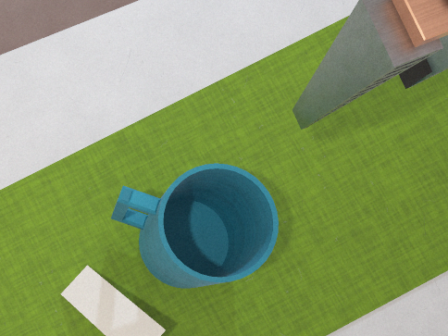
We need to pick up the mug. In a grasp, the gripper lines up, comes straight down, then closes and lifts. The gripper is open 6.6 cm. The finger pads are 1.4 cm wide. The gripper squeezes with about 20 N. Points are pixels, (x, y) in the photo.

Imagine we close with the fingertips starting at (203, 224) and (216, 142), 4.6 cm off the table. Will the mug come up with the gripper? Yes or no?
Yes
